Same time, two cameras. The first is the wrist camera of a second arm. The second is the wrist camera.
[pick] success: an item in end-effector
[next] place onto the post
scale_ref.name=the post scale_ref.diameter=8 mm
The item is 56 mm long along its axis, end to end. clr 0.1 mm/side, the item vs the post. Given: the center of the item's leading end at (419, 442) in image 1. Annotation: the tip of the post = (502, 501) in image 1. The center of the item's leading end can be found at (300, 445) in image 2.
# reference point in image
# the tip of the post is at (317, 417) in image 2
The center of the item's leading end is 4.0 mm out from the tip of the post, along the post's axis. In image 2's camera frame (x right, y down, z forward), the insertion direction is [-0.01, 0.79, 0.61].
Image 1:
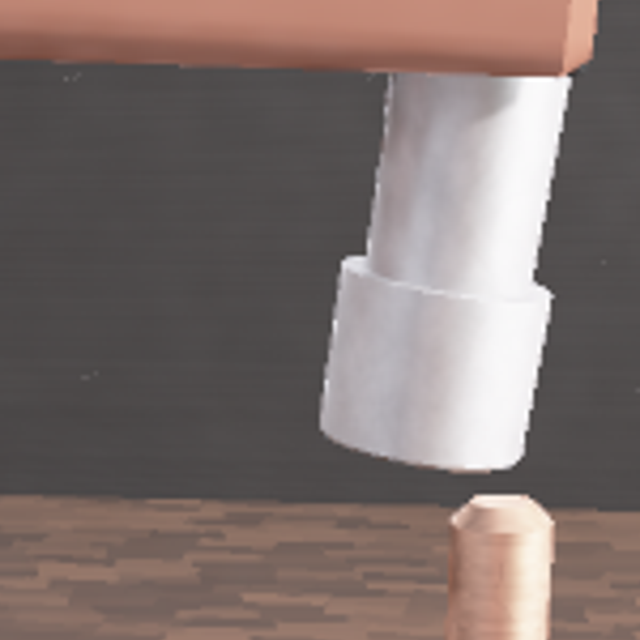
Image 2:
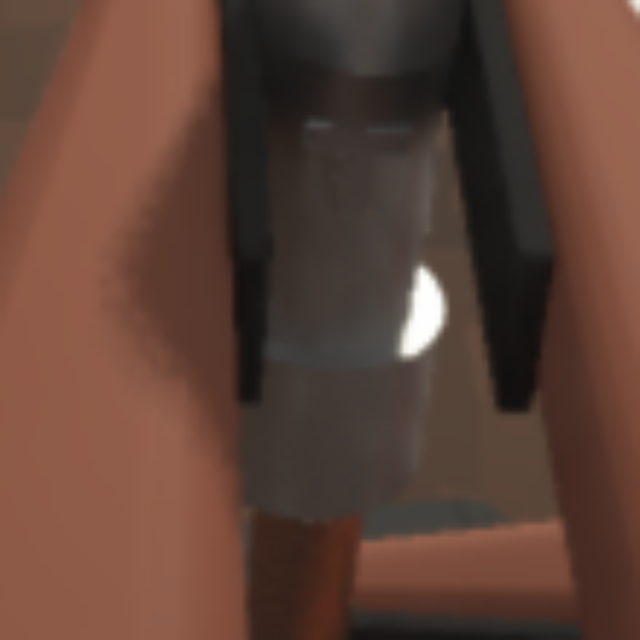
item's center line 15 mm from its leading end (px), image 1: (453, 239)
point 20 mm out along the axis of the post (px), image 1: (515, 224)
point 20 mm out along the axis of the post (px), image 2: (338, 201)
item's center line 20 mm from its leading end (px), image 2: (331, 194)
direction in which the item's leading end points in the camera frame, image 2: [-0.05, 0.87, 0.49]
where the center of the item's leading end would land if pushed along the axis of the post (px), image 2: (296, 486)
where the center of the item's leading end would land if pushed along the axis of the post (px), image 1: (418, 494)
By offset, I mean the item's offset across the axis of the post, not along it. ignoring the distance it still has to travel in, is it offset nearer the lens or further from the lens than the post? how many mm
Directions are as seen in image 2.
nearer the lens, 6.7 mm
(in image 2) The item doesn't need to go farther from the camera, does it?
Yes, it does.
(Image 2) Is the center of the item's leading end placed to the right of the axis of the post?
no
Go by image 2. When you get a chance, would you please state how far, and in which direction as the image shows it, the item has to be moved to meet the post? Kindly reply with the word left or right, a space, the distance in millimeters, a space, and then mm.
right 0.9 mm
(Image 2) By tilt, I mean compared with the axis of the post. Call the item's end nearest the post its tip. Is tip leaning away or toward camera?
toward
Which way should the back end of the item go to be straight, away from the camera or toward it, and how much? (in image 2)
Toward the camera, 8 degrees.
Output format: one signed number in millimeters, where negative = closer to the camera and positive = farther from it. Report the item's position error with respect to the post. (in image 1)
1.7
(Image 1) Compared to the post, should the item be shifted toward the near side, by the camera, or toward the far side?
Toward the near side, 1.7 mm.
